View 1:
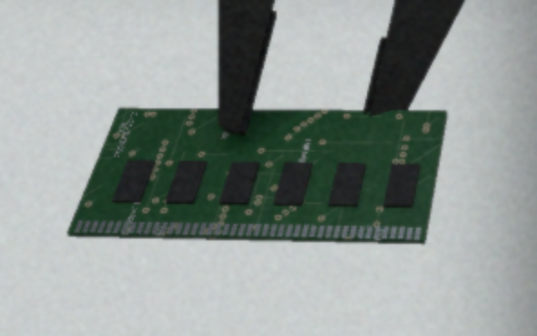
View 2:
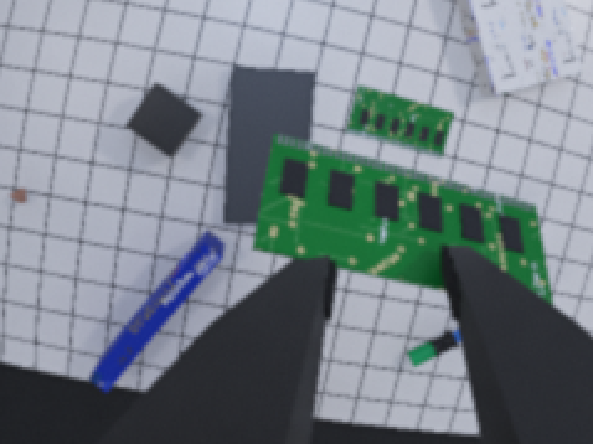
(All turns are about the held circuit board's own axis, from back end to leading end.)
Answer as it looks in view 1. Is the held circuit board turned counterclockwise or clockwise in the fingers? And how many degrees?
Counterclockwise, 19.6°
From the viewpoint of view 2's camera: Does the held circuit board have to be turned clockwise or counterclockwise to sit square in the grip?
Counterclockwise
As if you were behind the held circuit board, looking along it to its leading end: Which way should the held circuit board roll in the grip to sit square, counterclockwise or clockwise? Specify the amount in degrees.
Counterclockwise, 19.6°
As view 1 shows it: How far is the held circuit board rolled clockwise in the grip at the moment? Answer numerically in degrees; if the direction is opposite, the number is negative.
-19.6
